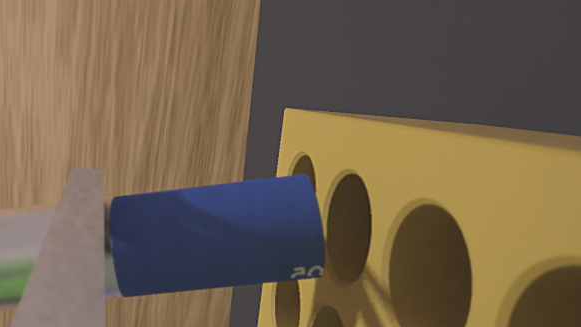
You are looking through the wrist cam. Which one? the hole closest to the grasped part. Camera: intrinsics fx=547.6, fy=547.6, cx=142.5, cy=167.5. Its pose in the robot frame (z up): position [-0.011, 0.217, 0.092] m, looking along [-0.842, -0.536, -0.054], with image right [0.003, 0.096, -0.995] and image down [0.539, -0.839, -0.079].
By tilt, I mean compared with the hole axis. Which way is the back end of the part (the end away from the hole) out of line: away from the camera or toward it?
Away from the camera
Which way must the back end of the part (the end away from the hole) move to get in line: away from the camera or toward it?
Toward it
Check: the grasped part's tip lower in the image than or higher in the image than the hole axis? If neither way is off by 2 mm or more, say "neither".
neither
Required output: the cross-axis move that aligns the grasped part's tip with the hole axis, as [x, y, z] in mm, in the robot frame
[0.1, 0.0, 0.0]
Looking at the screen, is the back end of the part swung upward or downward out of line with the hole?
downward
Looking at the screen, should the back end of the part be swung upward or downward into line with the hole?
upward
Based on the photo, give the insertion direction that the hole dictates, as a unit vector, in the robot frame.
[0.00, 0.00, -1.00]
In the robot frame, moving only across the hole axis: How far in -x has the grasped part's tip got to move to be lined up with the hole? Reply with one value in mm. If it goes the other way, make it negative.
-0.1
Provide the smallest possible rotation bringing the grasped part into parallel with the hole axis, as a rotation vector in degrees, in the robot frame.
[-15, 1, 0]
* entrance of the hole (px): (343, 227)
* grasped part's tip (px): (313, 225)
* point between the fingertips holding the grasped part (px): (85, 231)
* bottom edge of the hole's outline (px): (341, 282)
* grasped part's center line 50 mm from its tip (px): (38, 255)
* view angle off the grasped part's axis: 79 degrees
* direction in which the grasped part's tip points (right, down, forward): [0.99, -0.12, -0.10]
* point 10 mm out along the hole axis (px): (288, 223)
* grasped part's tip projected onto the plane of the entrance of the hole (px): (343, 227)
